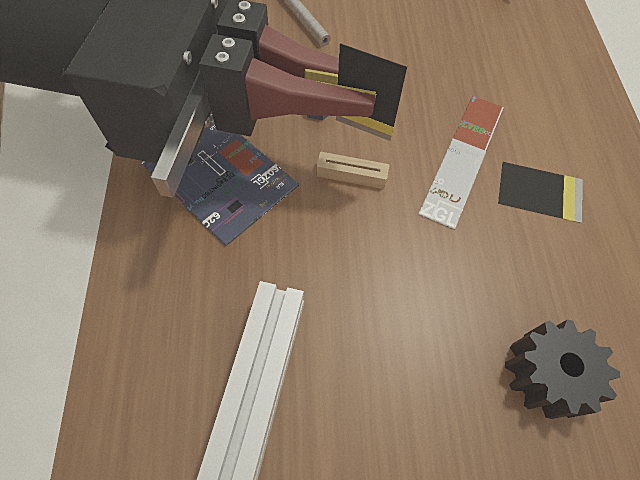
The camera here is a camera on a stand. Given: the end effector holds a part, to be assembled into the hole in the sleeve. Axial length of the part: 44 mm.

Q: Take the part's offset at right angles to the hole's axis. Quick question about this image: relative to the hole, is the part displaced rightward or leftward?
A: It's displaced rightward.
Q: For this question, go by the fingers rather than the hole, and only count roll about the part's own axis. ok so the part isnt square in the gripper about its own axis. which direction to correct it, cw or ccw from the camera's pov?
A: ccw
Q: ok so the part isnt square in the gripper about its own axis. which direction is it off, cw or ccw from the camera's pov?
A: cw
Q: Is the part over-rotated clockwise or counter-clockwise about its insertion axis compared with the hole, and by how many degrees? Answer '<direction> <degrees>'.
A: clockwise 14.6
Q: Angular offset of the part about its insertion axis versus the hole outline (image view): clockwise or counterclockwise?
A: clockwise
